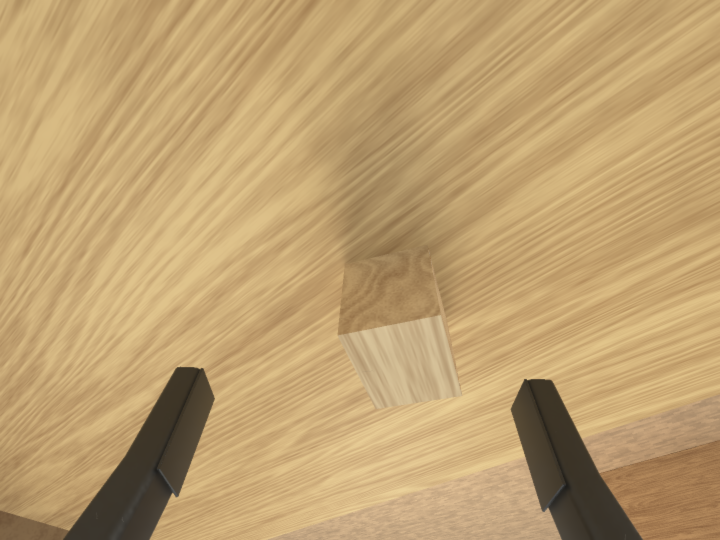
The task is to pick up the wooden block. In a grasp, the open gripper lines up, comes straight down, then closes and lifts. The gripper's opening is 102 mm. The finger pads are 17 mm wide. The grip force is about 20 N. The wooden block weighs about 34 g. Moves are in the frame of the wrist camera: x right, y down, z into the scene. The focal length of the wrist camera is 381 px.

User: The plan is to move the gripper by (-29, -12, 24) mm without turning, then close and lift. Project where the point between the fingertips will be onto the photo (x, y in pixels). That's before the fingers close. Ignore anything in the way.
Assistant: (287, 339)

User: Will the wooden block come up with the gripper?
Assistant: No

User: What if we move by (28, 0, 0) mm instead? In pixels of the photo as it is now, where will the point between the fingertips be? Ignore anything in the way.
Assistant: (447, 388)

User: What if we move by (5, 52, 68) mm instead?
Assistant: (371, 449)

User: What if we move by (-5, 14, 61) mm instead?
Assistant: (351, 378)

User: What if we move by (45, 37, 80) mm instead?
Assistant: (444, 411)
